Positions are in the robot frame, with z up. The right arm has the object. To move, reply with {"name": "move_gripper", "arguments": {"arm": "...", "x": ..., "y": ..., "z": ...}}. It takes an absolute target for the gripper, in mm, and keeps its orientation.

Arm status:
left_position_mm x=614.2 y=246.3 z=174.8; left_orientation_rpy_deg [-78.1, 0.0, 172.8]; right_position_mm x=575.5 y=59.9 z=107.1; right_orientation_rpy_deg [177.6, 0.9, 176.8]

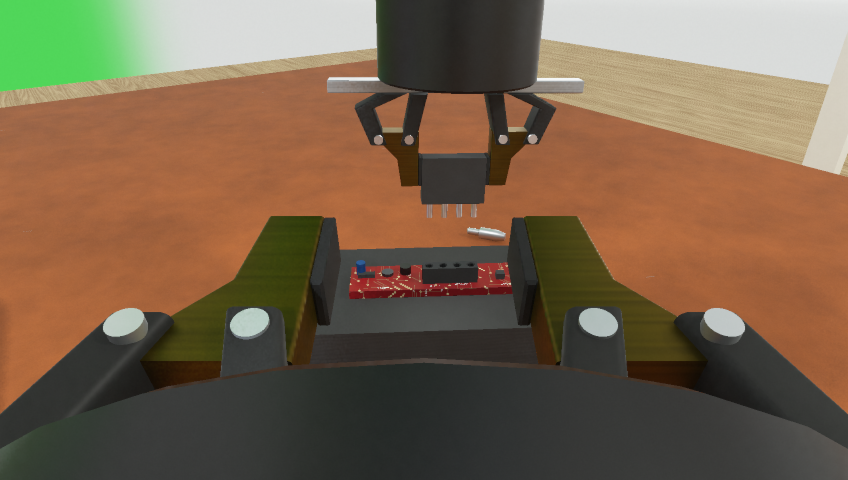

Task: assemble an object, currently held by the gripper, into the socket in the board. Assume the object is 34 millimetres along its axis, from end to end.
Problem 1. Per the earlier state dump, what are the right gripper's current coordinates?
x=575.5 y=59.9 z=107.1
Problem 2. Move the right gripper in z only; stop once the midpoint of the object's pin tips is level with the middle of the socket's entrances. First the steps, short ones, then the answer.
Now at x=575.5 y=59.9 z=107.1
Move by x=0.0 y=0.0 z=-32.0
x: 575.5 + 0.0 = 575.5
y: 59.9 + 0.0 = 59.9
z: 107.1 - 32.0 = 75.1
So: {"name": "move_gripper", "arguments": {"arm": "right", "x": 575.5, "y": 59.9, "z": 75.1}}
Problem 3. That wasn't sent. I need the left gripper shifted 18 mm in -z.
{"name": "move_gripper", "arguments": {"arm": "left", "x": 614.2, "y": 246.3, "z": 156.8}}
